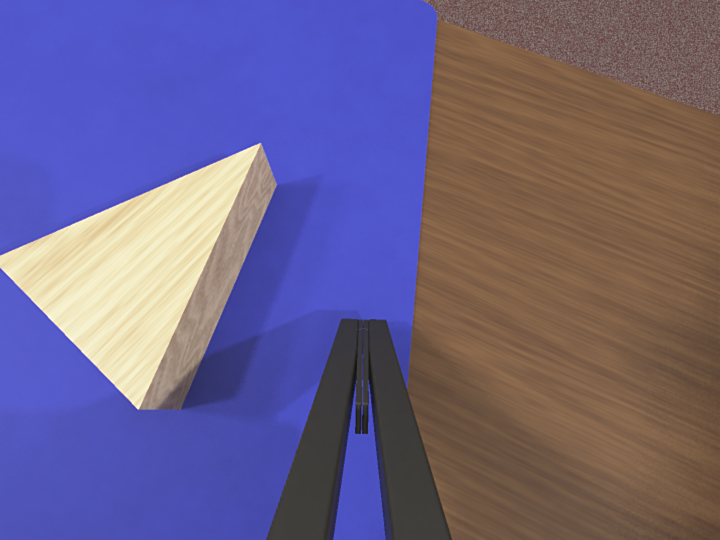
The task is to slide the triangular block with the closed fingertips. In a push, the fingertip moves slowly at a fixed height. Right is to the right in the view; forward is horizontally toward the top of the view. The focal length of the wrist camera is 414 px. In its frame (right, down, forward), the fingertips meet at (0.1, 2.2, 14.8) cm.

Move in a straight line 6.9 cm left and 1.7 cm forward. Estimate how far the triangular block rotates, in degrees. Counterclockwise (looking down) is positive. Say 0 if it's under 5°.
0
